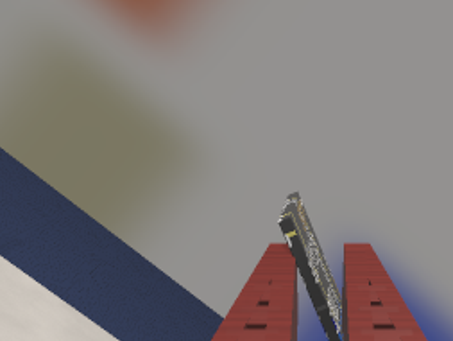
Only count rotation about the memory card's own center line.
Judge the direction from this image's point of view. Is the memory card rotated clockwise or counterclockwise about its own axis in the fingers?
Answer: counterclockwise
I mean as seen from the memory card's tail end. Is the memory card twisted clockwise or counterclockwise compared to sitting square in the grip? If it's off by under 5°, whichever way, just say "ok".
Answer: counterclockwise
